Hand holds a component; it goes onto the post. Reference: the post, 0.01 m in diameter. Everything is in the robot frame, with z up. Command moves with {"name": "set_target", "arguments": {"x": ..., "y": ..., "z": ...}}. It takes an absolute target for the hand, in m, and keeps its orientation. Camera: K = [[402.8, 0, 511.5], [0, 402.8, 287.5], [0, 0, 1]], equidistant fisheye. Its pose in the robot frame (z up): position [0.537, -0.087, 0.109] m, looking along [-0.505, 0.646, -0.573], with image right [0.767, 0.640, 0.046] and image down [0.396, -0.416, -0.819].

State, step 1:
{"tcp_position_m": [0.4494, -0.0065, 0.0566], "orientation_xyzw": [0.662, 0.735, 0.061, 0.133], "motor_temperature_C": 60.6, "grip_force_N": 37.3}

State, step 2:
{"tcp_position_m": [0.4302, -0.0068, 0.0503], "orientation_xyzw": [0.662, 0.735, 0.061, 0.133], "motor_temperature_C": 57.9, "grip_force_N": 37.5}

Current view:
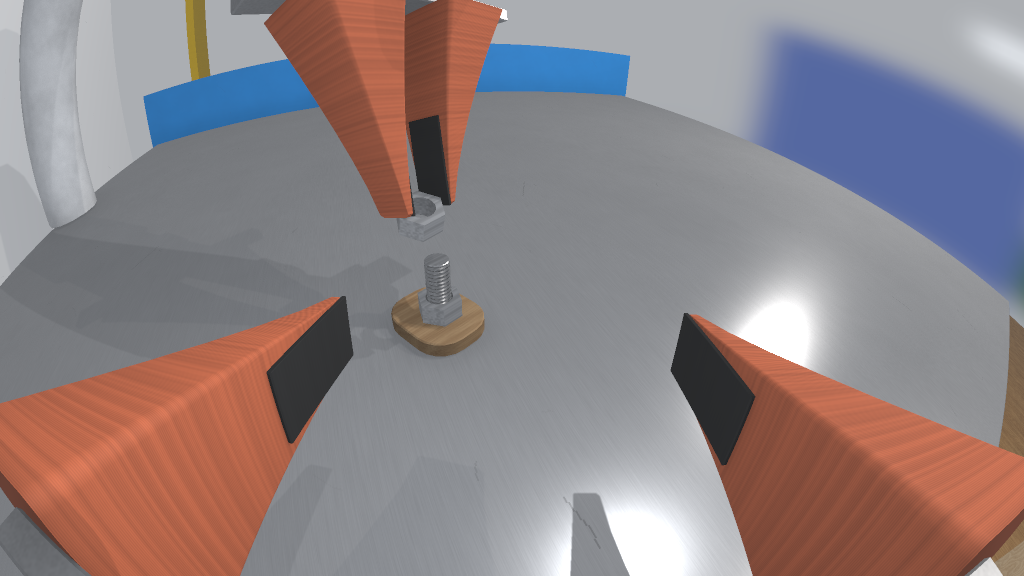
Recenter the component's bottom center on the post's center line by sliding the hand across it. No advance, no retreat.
{"name": "set_target", "arguments": {"x": 0.4378, "y": -0.0056, "z": 0.0503}}
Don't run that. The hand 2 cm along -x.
{"name": "set_target", "arguments": {"x": 0.4102, "y": -0.0068, "z": 0.0503}}
